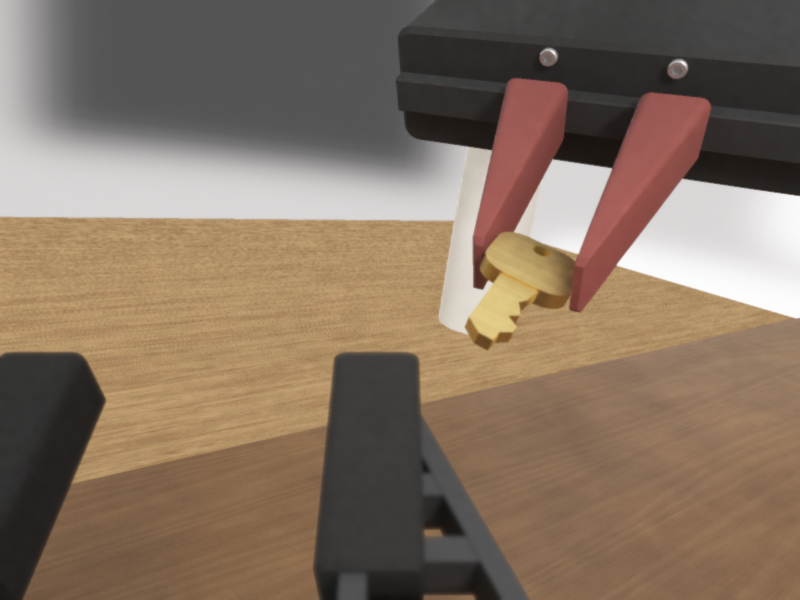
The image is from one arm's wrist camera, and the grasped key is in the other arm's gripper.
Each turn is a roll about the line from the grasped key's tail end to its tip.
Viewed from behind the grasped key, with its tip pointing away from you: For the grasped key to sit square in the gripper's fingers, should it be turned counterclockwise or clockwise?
Clockwise
